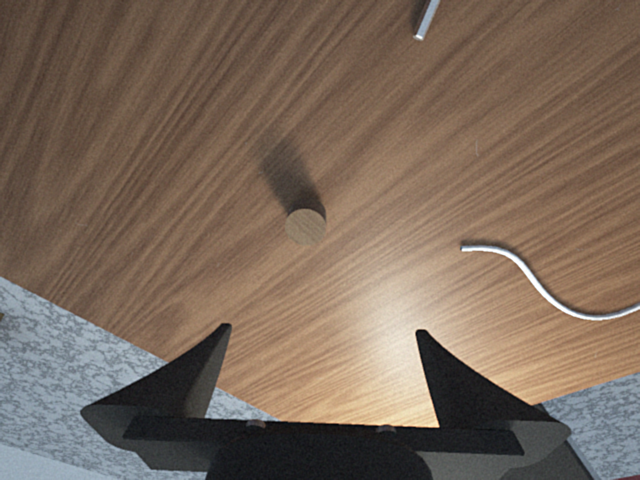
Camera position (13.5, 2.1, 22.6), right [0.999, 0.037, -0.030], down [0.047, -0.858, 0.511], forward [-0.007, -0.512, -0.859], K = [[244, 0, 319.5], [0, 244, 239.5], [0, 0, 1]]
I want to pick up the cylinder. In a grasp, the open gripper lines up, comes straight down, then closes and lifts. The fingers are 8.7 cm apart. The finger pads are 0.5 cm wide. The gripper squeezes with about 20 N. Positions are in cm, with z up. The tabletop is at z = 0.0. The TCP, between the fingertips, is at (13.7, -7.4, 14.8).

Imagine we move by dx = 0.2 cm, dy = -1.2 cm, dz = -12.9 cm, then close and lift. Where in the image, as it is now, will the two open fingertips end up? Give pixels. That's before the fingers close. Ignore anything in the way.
(282, 224) and (373, 226)

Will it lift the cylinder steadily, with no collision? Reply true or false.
true

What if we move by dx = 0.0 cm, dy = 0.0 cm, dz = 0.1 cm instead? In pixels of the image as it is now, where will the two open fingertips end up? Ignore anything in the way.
(231, 328) and (416, 334)

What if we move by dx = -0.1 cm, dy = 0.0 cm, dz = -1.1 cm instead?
(236, 308) and (406, 314)
